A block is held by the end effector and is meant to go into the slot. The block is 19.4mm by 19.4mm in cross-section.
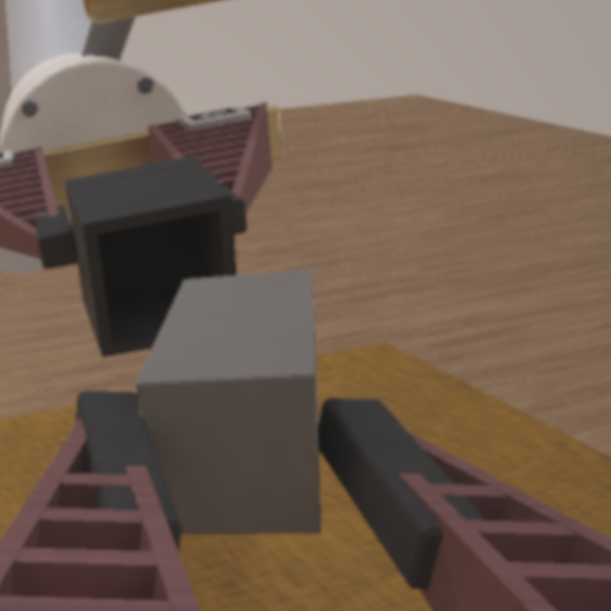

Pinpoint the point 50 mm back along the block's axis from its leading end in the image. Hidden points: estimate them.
(229, 454)

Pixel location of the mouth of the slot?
(164, 279)

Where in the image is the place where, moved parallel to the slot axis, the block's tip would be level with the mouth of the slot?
(211, 276)

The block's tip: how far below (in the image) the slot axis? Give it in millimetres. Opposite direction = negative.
-0.5

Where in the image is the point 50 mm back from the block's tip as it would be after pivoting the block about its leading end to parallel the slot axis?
(366, 501)

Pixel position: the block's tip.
(250, 333)

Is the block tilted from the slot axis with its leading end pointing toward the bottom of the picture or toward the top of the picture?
down

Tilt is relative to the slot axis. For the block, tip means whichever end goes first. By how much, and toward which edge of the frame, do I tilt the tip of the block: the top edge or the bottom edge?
6° toward the top edge

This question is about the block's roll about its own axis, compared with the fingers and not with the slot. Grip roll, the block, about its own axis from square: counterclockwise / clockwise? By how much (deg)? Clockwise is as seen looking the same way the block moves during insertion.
counterclockwise, 11°

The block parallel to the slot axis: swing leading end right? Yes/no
no

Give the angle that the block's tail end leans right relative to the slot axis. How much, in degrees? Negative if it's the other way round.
-18

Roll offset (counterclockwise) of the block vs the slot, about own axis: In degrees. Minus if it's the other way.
-1

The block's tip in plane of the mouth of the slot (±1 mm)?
no
